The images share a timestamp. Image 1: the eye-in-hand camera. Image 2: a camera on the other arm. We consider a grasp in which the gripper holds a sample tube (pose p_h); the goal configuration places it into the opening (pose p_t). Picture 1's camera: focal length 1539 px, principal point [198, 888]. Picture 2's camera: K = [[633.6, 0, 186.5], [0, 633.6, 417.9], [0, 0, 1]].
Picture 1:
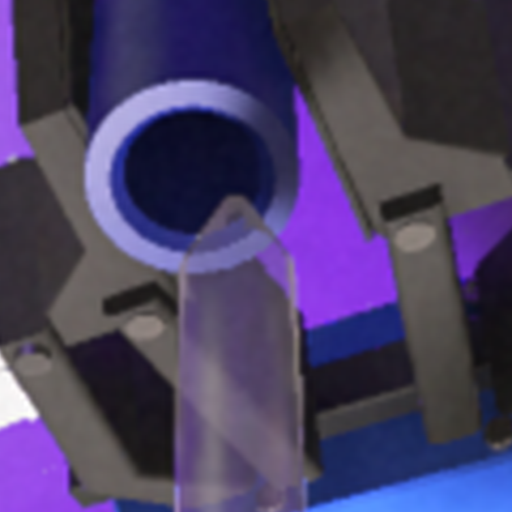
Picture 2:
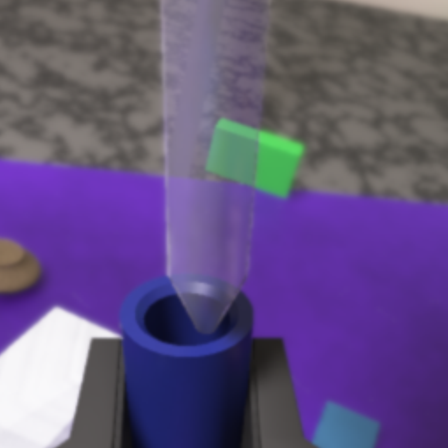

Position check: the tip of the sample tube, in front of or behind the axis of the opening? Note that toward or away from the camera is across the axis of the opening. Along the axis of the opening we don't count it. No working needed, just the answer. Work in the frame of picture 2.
in front

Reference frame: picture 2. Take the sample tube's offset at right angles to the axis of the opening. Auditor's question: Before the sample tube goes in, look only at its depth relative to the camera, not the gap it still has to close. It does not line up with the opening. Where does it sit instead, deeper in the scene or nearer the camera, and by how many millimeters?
Nearer the camera, 4 mm

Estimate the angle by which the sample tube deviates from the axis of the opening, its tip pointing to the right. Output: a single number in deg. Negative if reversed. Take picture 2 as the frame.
0.0

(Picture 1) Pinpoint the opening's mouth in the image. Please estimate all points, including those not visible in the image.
[192, 182]

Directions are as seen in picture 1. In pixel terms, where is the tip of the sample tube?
[235, 208]

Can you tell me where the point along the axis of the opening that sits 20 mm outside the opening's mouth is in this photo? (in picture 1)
[191, 325]

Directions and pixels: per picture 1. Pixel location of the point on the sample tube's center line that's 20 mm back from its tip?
[238, 349]

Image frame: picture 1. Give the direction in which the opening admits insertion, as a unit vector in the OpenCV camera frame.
[0.00, -0.87, 0.49]

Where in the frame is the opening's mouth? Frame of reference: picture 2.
[186, 312]

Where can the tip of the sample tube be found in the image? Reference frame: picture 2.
[206, 328]

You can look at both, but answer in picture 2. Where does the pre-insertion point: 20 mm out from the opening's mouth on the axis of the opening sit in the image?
[186, 191]

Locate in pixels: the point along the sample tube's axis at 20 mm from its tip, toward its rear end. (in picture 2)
[209, 206]

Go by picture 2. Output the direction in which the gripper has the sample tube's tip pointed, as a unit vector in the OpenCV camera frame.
[0.00, 0.68, 0.73]

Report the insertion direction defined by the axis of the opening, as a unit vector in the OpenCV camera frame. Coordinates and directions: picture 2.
[0.00, 0.68, 0.73]

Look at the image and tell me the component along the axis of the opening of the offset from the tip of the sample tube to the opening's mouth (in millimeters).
0

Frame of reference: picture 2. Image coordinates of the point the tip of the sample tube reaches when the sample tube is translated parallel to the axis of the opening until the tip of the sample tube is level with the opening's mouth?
[206, 328]

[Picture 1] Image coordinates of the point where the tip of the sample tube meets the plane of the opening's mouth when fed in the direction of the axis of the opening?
[235, 207]

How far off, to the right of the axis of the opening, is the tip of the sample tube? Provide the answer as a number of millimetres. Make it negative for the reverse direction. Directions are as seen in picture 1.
4

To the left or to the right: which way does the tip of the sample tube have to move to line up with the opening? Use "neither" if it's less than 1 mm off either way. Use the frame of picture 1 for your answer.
left
